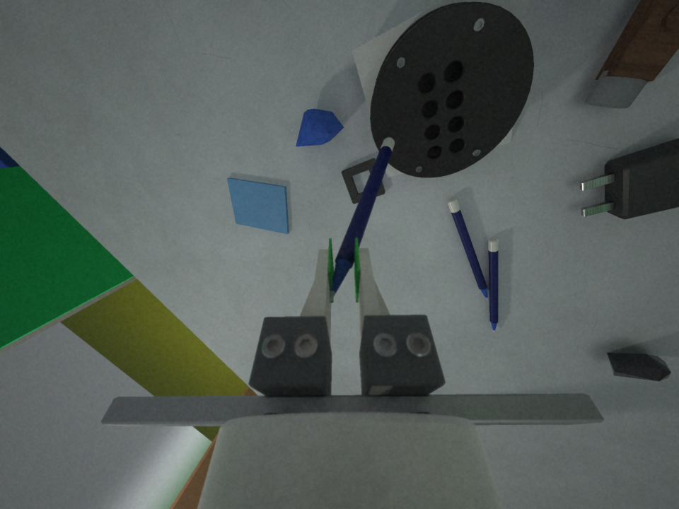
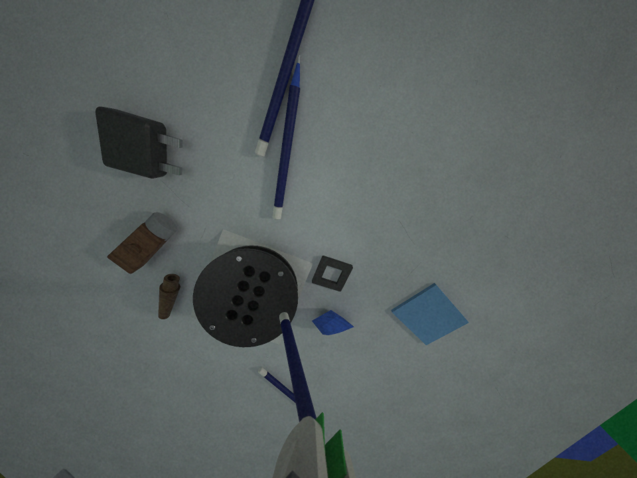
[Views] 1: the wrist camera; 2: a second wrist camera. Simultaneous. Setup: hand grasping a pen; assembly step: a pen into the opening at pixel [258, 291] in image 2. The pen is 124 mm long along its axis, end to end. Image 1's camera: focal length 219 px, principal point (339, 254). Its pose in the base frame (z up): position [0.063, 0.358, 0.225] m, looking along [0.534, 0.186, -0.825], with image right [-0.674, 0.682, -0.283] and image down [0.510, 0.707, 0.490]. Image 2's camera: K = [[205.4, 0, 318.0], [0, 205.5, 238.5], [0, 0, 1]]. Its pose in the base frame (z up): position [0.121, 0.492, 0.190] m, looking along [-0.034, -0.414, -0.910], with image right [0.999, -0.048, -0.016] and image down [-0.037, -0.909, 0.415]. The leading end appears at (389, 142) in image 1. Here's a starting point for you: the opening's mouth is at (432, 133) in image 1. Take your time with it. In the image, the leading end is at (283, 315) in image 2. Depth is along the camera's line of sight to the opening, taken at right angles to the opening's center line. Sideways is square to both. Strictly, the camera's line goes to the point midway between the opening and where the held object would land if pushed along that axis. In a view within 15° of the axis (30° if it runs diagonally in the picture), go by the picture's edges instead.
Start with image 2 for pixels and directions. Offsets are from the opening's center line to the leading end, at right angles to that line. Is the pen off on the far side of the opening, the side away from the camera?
Yes
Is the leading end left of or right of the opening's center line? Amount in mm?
Right, 27.3 mm
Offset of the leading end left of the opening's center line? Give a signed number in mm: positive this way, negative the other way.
-27.3
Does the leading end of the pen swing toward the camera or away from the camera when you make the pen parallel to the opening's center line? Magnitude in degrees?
0°
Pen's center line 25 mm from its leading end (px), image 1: (381, 162)
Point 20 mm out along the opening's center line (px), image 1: (436, 145)
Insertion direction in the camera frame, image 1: [0.16, -0.74, 0.65]
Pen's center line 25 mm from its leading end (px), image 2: (287, 332)
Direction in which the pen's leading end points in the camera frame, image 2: [-0.28, -0.16, 0.95]
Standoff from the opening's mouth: 12.1 mm
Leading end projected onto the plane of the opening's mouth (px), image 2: (284, 309)
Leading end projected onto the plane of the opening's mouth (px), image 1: (389, 135)
